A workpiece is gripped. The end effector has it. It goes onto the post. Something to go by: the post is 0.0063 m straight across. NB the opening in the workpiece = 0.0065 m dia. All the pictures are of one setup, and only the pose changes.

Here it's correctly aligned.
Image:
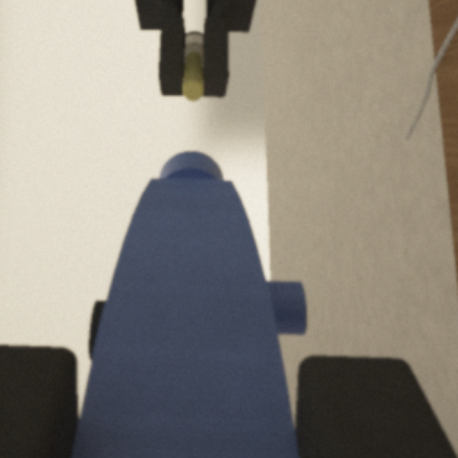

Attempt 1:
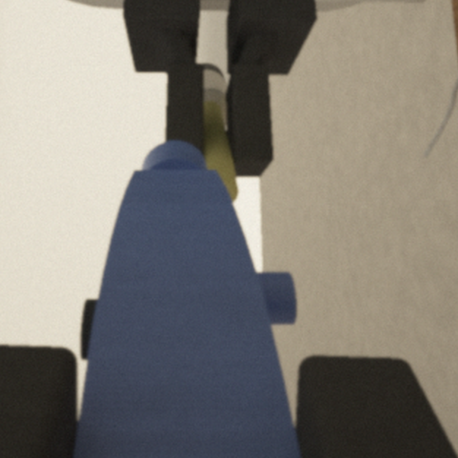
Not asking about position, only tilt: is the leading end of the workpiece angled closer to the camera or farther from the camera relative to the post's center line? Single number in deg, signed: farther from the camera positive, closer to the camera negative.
-2

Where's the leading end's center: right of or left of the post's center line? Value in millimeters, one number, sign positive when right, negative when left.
-8.5
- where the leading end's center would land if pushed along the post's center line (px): (174, 162)

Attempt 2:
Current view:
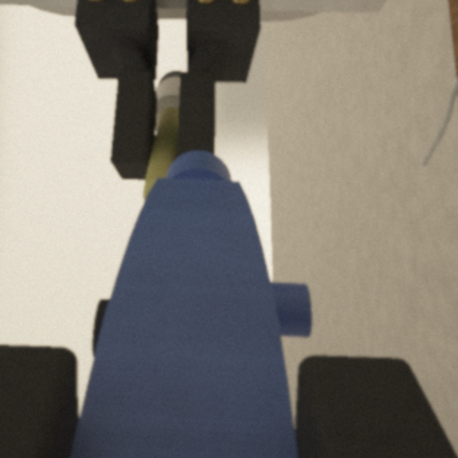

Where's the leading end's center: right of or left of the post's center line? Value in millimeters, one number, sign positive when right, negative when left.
7.3
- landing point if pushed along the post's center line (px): (198, 164)

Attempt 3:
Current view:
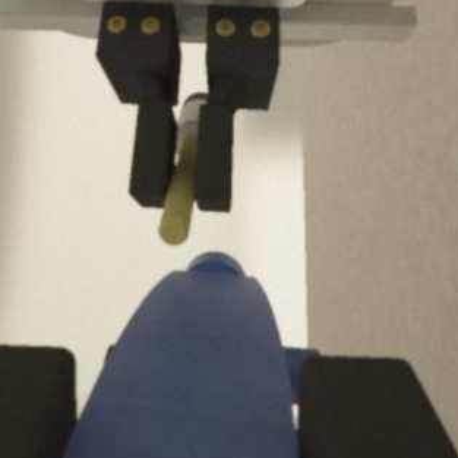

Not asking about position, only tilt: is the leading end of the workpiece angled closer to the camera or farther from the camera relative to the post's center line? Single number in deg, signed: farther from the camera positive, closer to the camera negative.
19

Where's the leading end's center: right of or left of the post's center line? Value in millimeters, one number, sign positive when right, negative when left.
9.0
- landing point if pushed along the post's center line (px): (216, 253)

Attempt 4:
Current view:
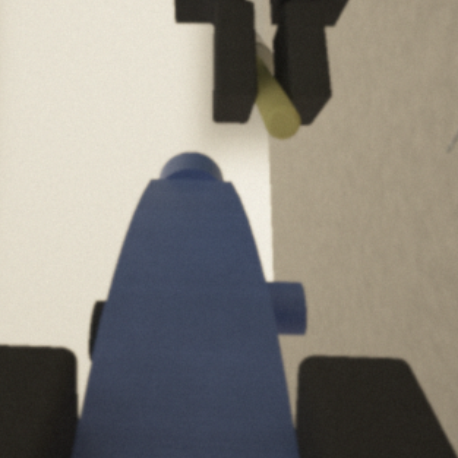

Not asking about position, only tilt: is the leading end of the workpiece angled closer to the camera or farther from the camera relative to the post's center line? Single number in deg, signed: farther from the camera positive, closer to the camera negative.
0

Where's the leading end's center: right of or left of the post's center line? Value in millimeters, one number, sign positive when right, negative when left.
-18.0
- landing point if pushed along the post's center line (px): (191, 180)

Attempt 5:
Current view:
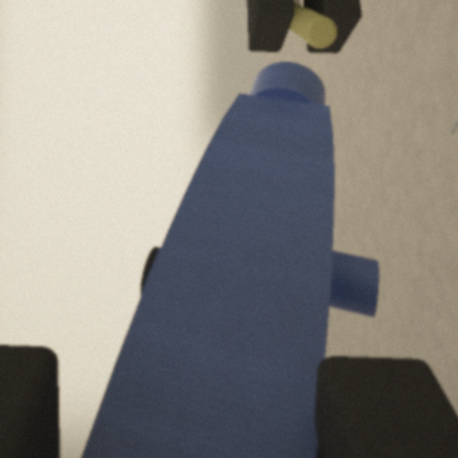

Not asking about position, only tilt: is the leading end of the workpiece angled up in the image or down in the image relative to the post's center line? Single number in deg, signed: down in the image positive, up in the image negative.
-19

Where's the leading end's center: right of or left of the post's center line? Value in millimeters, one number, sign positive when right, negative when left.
-9.4
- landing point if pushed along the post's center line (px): (272, 68)

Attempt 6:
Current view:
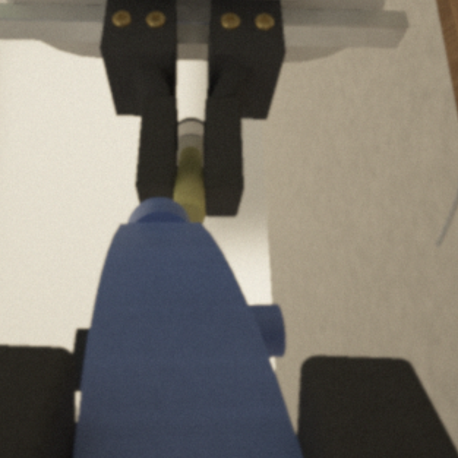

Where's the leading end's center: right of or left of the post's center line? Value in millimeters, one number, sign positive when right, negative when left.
-5.1
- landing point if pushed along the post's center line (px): (160, 222)

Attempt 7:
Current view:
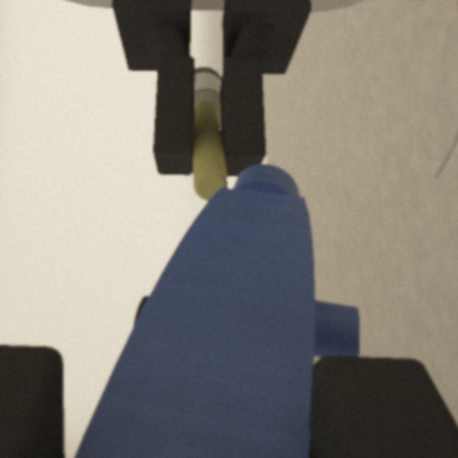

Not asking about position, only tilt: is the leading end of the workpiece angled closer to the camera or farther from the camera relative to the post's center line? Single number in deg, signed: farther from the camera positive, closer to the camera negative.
3

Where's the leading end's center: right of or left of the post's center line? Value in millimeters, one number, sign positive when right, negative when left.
9.3
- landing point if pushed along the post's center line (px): (265, 192)
